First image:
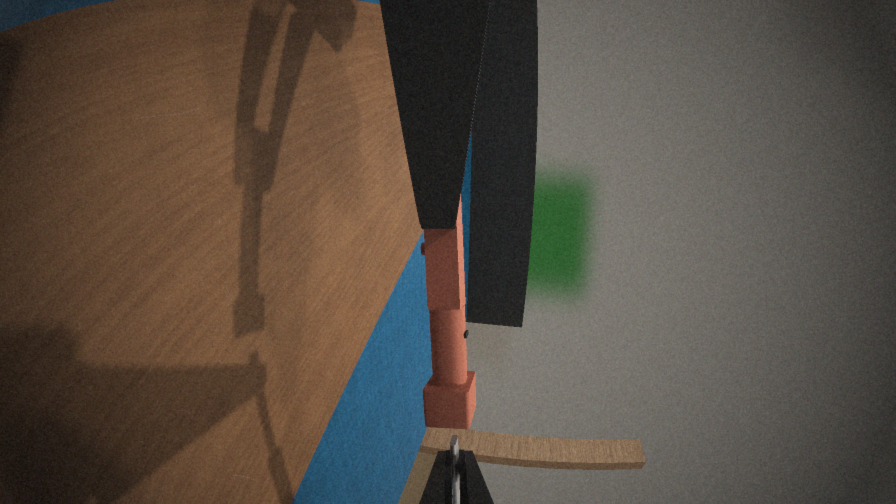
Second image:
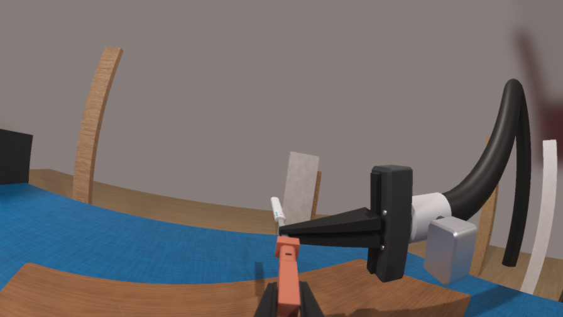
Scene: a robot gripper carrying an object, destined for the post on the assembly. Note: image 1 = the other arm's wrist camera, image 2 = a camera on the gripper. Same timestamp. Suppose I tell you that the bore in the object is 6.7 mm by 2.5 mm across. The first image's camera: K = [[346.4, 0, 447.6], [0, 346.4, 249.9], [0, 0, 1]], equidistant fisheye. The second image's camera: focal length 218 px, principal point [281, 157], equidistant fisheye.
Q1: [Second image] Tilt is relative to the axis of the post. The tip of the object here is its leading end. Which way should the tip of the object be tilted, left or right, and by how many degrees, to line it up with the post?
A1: Left, 6 degrees
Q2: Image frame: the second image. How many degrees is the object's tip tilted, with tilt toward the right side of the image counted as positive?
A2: 6°
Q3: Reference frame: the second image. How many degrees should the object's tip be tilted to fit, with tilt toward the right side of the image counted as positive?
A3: -6°
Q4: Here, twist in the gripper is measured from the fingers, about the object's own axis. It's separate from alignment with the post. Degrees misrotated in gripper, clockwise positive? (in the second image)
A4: +10°
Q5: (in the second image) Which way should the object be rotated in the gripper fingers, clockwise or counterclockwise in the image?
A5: Counterclockwise
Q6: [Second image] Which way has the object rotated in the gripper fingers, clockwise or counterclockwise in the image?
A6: Clockwise
